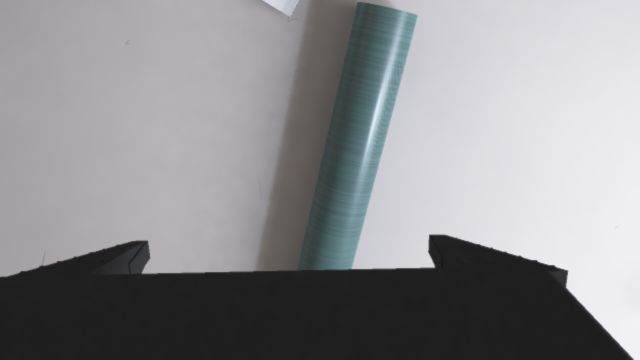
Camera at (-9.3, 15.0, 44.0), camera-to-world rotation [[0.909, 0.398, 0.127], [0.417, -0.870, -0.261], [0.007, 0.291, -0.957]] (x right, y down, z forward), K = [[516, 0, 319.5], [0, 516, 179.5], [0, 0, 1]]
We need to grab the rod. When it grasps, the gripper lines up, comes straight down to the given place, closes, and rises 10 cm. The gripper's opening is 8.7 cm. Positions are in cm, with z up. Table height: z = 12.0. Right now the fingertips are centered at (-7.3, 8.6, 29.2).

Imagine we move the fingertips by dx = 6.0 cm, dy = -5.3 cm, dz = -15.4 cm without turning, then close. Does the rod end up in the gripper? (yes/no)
yes

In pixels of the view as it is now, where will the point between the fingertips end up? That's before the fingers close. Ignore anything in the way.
(354, 251)

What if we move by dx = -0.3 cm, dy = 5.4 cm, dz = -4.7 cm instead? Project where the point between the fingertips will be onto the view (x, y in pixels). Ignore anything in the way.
(346, 68)

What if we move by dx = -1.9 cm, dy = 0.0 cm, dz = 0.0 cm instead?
(233, 223)
